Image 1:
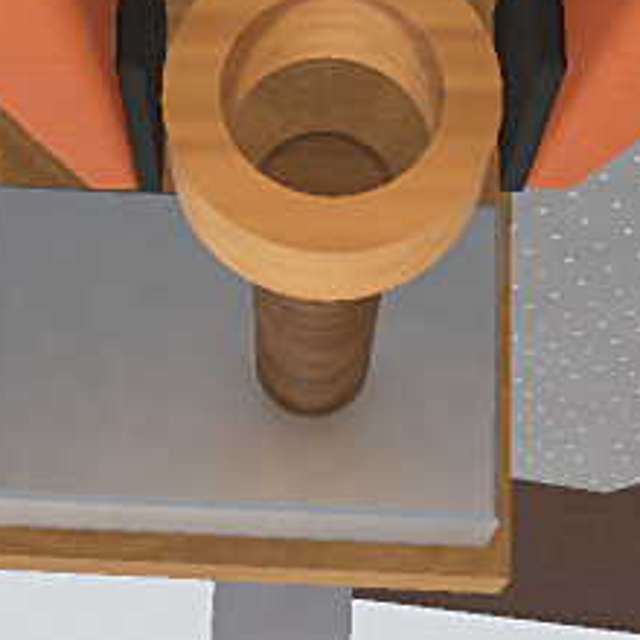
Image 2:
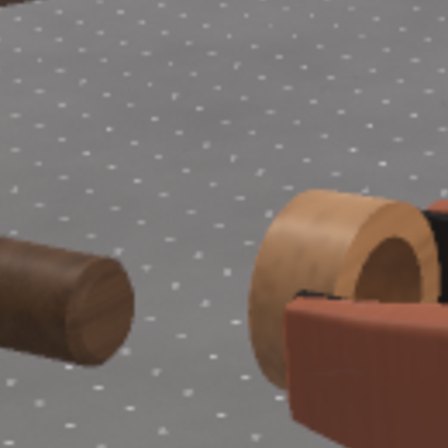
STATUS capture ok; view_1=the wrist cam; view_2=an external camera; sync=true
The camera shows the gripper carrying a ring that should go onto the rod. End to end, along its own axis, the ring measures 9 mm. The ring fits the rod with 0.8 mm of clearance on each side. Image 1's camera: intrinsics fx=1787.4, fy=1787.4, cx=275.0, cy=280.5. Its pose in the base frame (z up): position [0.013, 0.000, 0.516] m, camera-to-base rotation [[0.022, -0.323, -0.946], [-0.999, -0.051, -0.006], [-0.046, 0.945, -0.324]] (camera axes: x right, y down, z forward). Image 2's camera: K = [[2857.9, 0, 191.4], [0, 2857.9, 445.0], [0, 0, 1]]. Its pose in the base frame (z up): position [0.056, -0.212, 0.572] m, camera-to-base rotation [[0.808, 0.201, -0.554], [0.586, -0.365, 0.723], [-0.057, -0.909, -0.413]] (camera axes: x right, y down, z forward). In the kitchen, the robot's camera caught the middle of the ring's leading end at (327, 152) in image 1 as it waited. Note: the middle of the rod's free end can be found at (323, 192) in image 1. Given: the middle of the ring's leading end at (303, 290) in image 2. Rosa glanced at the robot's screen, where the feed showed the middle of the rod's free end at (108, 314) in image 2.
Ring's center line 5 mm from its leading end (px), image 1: (329, 120)
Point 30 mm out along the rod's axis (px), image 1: (336, 6)
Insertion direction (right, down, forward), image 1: [0.00, 0.32, 0.95]
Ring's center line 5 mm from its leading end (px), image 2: (347, 298)
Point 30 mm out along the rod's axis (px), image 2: (362, 367)
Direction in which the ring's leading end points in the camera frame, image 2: [-0.82, -0.17, 0.55]
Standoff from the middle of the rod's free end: 23.5 mm
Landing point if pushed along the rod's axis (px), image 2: (104, 251)
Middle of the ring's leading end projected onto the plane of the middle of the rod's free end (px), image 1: (319, 276)

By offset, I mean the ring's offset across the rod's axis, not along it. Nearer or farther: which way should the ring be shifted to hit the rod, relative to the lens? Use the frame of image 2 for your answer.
Farther

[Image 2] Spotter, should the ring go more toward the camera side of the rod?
No

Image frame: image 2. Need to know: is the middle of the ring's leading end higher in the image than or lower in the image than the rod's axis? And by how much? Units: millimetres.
6.1 mm higher

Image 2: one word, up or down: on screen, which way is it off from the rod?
up
